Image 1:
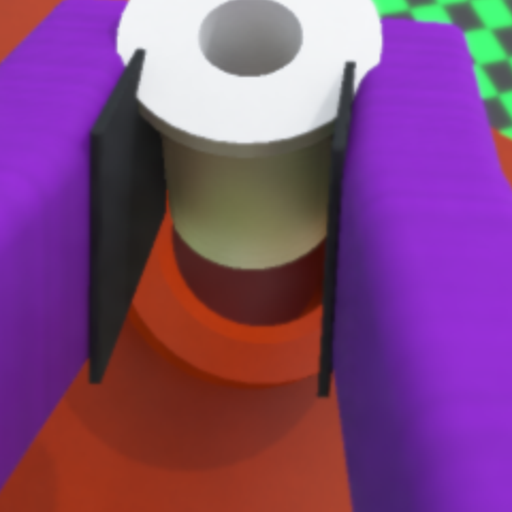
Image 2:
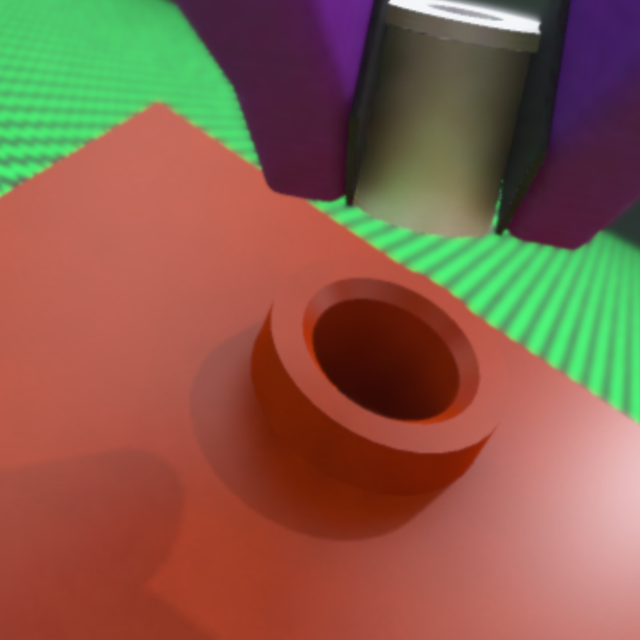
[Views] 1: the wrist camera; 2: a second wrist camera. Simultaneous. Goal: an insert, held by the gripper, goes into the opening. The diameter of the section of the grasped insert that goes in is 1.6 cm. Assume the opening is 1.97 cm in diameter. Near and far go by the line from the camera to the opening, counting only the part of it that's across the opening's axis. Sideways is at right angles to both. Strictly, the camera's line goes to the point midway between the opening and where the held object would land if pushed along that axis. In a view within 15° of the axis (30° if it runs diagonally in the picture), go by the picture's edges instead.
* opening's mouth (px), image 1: (266, 231)
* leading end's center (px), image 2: (422, 214)

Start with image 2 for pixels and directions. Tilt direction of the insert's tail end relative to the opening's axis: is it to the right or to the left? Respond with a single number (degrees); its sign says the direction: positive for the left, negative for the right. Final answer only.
15.5
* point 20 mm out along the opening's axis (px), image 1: (300, 196)

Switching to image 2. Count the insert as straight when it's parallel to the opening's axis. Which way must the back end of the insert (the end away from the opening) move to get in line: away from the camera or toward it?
Toward it
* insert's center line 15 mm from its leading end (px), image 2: (449, 85)
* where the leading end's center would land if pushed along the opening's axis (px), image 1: (224, 231)
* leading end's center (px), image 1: (254, 194)
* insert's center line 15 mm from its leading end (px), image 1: (252, 97)
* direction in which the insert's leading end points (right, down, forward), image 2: [-0.18, 0.96, 0.21]
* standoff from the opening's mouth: 20.8 mm
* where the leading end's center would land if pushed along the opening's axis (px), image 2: (358, 336)
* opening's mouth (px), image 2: (392, 347)
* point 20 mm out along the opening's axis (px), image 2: (455, 231)
